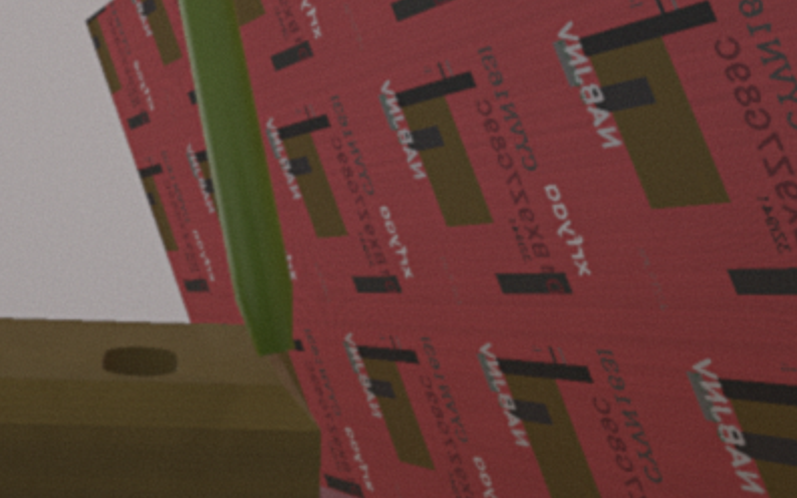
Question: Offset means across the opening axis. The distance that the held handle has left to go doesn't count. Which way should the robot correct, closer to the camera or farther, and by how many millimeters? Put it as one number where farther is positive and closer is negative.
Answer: +9.4 mm

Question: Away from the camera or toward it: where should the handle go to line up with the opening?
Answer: Away from it

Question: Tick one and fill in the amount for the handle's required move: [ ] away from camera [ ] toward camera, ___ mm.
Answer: Away from camera, 9.4 mm

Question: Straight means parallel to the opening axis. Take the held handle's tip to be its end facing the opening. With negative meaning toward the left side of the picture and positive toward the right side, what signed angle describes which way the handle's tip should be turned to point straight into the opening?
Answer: -13°

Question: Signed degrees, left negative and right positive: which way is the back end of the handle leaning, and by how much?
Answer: -13°

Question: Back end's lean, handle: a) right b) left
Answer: b

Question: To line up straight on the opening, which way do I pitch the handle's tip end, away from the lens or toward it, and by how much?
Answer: Away from the lens, 11°

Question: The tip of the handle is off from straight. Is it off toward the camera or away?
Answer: toward

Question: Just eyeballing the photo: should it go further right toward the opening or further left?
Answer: It should go further left.

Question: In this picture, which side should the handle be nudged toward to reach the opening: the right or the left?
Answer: It should be nudged toward the left.
